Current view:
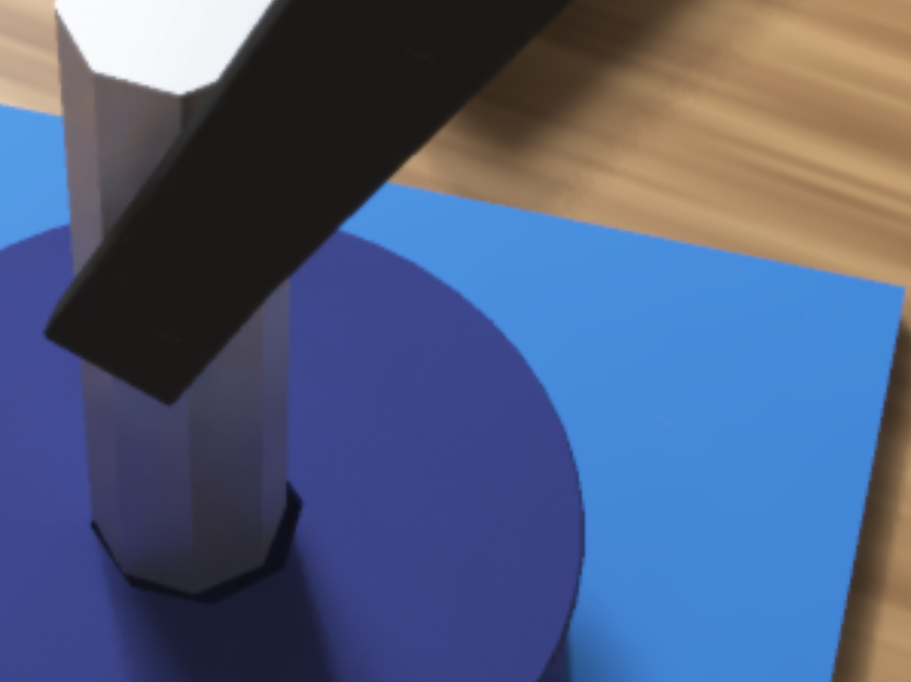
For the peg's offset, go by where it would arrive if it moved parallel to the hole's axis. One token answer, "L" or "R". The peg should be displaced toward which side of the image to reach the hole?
R
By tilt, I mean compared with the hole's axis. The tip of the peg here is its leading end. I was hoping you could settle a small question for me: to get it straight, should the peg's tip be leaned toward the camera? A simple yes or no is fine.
Yes
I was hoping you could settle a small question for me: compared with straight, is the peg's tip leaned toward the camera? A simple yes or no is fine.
No
